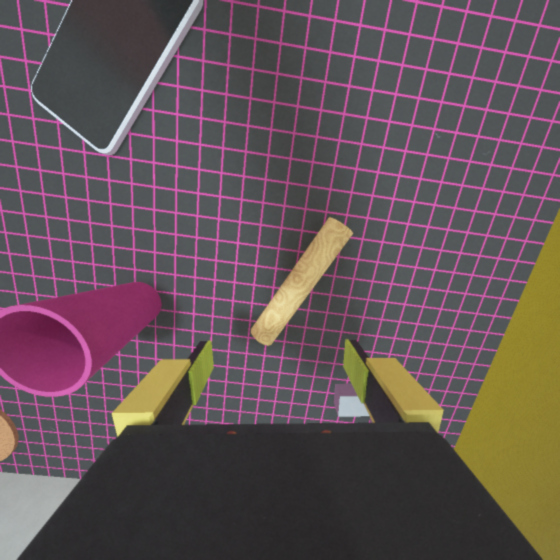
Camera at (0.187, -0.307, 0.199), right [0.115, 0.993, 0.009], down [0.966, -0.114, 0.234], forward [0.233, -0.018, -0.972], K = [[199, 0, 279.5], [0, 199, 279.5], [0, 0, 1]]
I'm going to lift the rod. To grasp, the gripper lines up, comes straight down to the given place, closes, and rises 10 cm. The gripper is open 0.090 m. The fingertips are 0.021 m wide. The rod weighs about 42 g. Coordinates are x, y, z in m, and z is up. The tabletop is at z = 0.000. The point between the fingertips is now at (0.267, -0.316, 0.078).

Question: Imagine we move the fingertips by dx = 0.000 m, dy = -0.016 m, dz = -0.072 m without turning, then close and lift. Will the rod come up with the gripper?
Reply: Yes.

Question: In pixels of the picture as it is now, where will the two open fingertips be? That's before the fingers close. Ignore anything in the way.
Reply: (219, 314) and (306, 313)

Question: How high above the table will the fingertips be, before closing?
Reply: 0.006 m

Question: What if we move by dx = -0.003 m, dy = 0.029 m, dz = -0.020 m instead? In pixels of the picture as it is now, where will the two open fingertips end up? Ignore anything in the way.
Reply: (257, 331) and (373, 330)

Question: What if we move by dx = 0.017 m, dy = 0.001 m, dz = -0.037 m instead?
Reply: (230, 345) and (331, 344)

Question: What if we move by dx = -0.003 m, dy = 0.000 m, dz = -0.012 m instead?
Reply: (217, 341) and (338, 340)

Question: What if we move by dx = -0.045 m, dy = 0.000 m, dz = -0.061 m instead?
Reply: (224, 272) and (321, 271)

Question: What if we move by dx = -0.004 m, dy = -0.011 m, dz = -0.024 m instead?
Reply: (207, 332) and (320, 331)

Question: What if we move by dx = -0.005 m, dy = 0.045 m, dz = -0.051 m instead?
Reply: (277, 310) and (374, 310)

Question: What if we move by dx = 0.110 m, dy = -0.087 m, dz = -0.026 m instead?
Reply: (154, 449) and (248, 447)

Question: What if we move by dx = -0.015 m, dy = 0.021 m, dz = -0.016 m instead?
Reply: (243, 320) and (364, 319)
